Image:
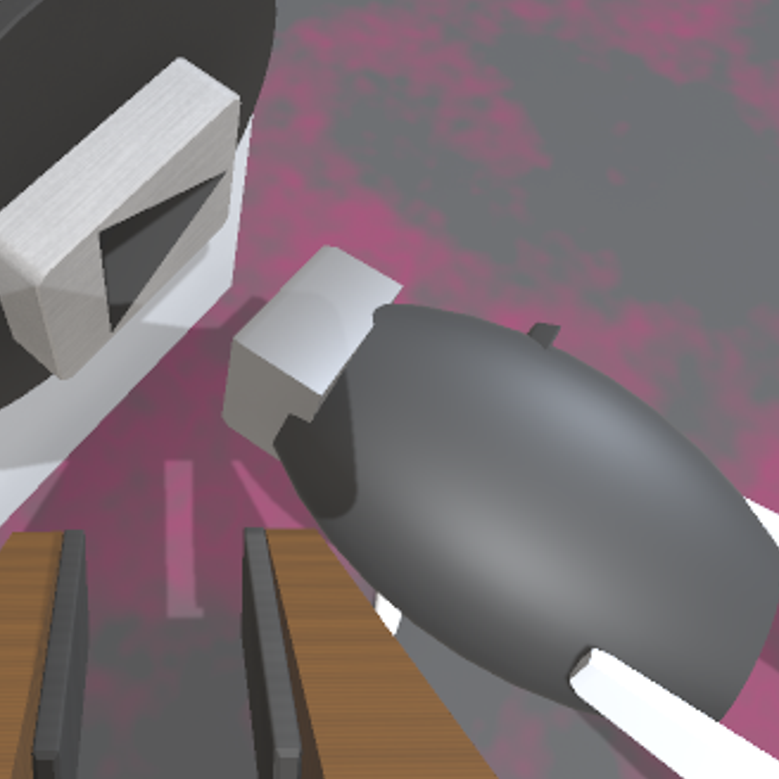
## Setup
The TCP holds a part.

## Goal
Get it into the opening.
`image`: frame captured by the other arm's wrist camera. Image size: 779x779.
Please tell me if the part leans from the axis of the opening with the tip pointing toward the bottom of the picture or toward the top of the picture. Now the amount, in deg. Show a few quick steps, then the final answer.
Tip at (260, 333)
50 mm back along its center line: (593, 543)
If it were straight, that would be at (573, 578)
The difference has a component of 39.9 px toward the top of the picture
At about 7.94 px/mm, that's 39.9 / 7.94 = 5.0 mm
Its rear end leans asin(5.0 / 50) = 6° that way, so its tip points toward the bottom of the picture
Answer: Down, 6°
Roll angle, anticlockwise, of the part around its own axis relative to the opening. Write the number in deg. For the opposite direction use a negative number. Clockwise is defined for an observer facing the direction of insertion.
1
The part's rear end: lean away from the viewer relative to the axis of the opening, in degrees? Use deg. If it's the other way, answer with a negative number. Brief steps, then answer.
If it were straight, the part would be seen about 79° from end-on
It's seen about 81° from end-on
Its rear end leans 81 - 79 = 2° away from the viewer, so its tip points toward the viewer
Answer: 2
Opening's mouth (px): (148, 246)
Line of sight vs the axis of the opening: 70°
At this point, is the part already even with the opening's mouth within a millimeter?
No
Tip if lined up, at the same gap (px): (260, 334)
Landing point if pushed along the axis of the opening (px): (148, 246)
